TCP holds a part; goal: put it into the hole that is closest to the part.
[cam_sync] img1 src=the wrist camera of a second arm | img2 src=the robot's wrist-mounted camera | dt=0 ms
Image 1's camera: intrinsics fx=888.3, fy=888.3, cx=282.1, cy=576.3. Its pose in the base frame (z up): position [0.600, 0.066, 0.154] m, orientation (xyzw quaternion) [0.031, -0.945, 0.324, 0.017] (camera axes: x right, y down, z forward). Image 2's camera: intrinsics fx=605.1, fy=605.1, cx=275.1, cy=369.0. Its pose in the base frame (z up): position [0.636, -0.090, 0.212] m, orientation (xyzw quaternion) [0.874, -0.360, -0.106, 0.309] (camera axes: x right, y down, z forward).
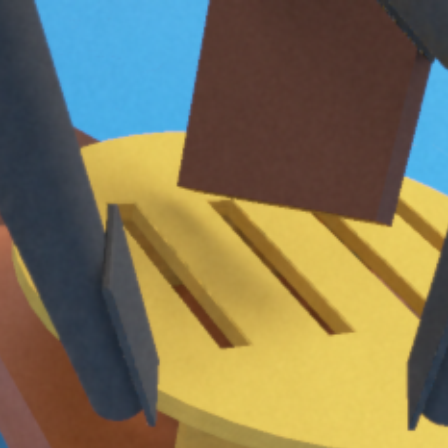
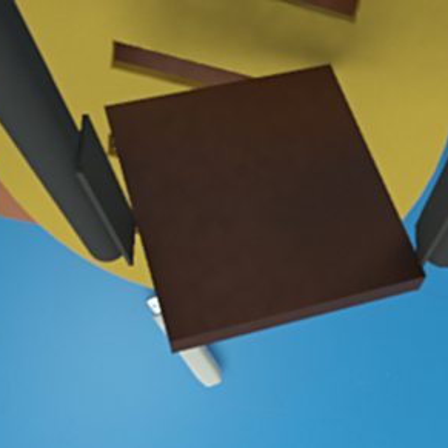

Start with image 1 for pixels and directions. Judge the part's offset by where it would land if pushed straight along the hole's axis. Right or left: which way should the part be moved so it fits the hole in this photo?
right

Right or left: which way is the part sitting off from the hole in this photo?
left

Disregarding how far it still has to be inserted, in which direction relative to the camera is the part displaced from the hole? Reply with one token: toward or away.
toward

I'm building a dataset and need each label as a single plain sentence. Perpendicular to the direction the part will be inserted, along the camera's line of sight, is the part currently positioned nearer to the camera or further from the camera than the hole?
It is positioned nearer to the camera.

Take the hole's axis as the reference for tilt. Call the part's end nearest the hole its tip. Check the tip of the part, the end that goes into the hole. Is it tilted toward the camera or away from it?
Toward the camera

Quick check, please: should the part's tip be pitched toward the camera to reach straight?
No

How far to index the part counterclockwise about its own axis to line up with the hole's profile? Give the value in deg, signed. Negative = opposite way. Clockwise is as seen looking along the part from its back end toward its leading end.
-13

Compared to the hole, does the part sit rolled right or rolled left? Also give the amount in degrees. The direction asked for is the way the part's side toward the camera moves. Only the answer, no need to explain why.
right, 13 deg
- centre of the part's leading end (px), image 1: (276, 205)
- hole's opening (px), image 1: (275, 260)
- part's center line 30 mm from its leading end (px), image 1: (309, 48)
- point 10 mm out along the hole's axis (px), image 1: (285, 218)
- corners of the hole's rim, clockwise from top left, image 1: (206, 199), (230, 198), (355, 330), (329, 334)
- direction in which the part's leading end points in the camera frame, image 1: [-0.22, 0.92, 0.31]
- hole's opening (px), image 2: (222, 82)
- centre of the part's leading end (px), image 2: (220, 92)
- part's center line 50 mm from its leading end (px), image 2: (283, 264)
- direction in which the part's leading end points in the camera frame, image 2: [-0.30, -0.90, 0.33]
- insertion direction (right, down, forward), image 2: [0.01, -0.75, 0.66]
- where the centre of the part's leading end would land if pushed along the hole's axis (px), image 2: (224, 69)
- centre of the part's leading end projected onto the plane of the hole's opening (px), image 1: (263, 262)

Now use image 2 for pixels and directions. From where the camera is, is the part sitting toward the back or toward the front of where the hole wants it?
front

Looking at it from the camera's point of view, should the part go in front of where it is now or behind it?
behind
